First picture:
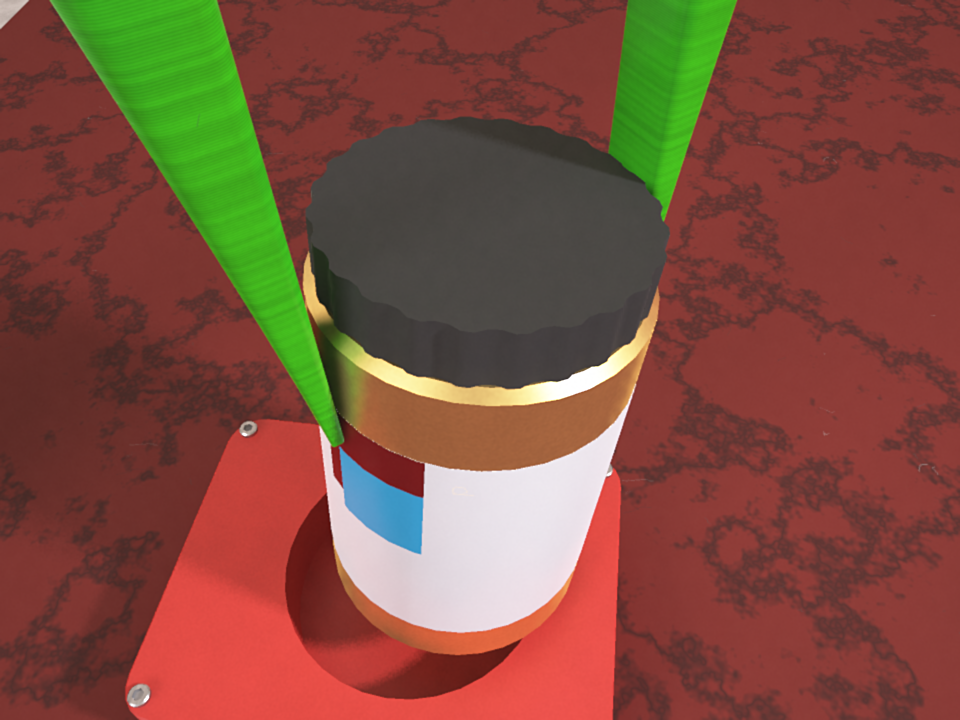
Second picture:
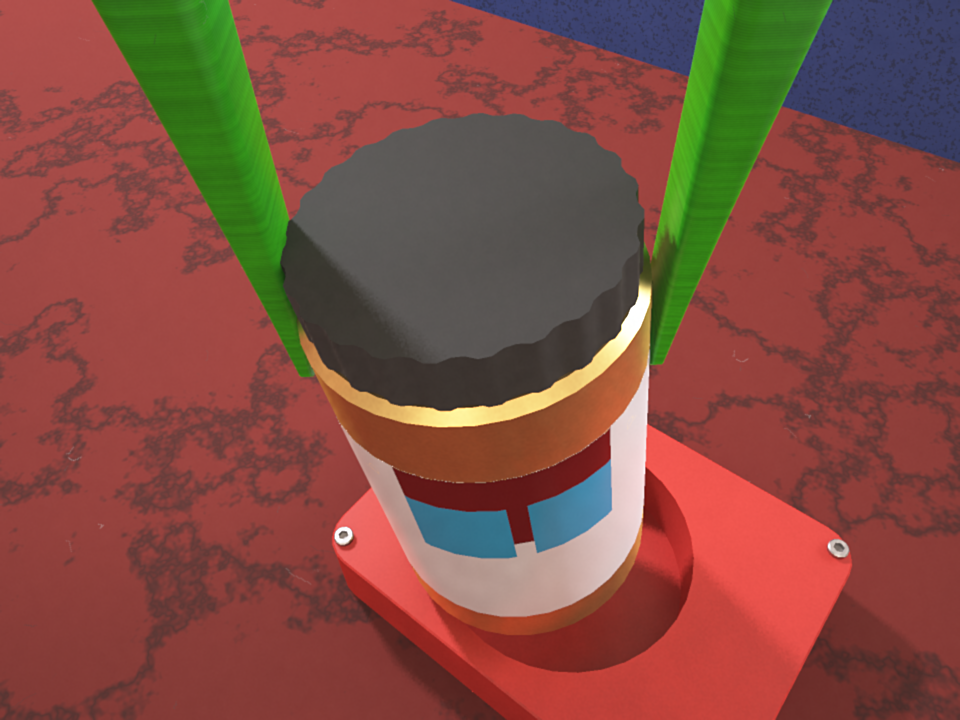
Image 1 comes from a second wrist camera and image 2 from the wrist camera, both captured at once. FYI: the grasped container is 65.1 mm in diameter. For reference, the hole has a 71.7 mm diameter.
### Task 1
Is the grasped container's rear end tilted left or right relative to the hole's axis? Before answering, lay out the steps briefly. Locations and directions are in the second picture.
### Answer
Leading end at (522, 520)
50 mm back along its center line: (500, 417)
If it were straight, that would be at (526, 414)
The difference has a component of 25.9 px left
At about 4.4 px/mm, that's 25.9 / 4.4 = 5.9 mm
Its rear end leans asin(5.9 / 50) = 7° that way, so its leading end points right
=> Left
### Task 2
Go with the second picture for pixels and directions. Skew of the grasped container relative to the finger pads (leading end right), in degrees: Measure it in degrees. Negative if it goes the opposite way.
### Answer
+7
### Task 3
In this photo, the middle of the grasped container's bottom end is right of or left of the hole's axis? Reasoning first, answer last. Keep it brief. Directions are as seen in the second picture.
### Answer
Leading end at (522, 520), hole at (563, 541)
Gap along the axis ≈ 7.5 mm
Pushed straight in, it lands at (521, 532)
Its miss has a component of 42.8 px left
Scale that way ≈ 3.55 px/mm
Offset = 42.8 / 3.55 = 12.1 mm
=> Left
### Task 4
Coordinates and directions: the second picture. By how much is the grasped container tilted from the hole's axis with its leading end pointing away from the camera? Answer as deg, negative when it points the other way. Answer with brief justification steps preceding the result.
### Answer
Leading end at (522, 520)
50 mm back along its center line: (500, 417)
If it were straight, that would be at (526, 414)
The difference has a component of 4.8 px toward the camera
At about 3.59 px/mm, that's 4.8 / 3.59 = 1.3 mm
Its rear end leans asin(1.3 / 50) = 1° that way, so its leading end points away from the camera
=> +1
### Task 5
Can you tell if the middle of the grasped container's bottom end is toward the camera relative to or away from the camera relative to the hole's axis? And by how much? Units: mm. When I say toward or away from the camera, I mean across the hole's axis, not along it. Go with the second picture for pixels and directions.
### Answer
Away, 1.4 mm
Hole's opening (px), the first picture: (415, 563)
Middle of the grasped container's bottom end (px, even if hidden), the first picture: (456, 540)
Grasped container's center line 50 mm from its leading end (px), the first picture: (467, 424)
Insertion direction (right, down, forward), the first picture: [0.02, 0.64, 0.77]
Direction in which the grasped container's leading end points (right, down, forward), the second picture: [0.14, 0.63, 0.77]
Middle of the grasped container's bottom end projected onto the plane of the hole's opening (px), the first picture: (457, 552)
